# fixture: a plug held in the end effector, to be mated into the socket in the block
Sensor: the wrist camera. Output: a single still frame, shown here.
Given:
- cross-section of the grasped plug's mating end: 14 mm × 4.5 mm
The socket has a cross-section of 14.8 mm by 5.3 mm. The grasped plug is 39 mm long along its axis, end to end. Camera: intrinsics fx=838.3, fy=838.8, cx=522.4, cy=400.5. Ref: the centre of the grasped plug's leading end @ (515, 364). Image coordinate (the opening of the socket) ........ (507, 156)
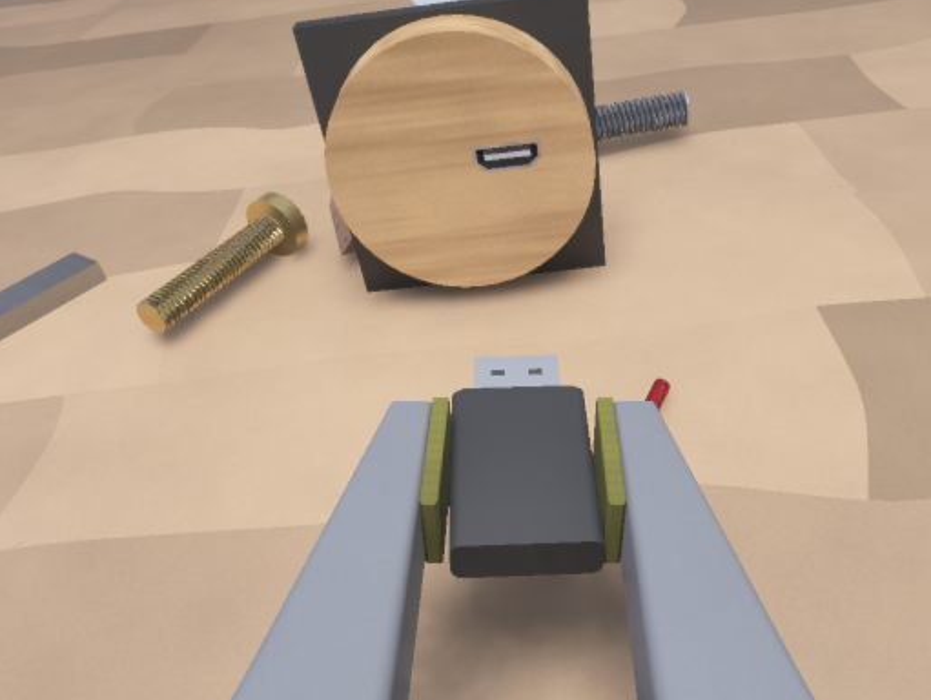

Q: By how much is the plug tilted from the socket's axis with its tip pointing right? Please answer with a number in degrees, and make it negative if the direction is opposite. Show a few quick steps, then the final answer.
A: Tip at (515, 364)
30 mm back along its center line: (523, 505)
If it were straight, that would be at (516, 495)
The difference has a component of 7.1 px right
At about 7.05 px/mm, that's 7.1 / 7.05 = 1.0 mm
Its rear end leans asin(1.0 / 30) = 2° that way, so its tip points left
=> -2

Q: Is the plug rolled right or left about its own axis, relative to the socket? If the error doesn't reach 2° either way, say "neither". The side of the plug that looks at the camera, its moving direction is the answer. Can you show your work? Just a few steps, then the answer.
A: Across its tip, its midline runs from (473, 366) to (557, 363)
Matched to the socket, that would run from (474, 369) to (556, 359)
So it's rolled about 7° right
=> Right

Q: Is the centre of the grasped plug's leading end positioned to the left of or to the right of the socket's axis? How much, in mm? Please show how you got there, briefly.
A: Tip at (515, 364), socket at (507, 156)
Gap along the axis ≈ 79.9 mm
Pushed straight in, it lands at (513, 162)
Its miss has a component of 6.0 px right
Scale that way ≈ 4.16 px/mm
Offset = 6.0 / 4.16 = 1.4 mm
=> 1.4 mm right

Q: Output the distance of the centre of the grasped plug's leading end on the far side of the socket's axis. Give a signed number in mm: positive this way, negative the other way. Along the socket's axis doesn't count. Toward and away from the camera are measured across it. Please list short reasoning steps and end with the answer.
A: Tip at (515, 364), socket at (507, 156)
Gap along the axis ≈ 79.9 mm
Pushed straight in, it lands at (513, 162)
Its miss has a component of 5.5 px to the far side
Scale that way ≈ 3.95 px/mm
Offset = 5.5 / 3.95 = 1.4 mm
=> 1.4

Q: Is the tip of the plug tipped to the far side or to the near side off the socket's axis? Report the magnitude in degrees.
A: 4° to the near side

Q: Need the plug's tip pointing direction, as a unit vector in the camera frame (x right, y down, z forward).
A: [-0.05, -0.70, 0.71]

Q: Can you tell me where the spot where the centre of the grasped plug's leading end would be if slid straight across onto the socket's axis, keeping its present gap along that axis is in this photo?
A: (506, 358)
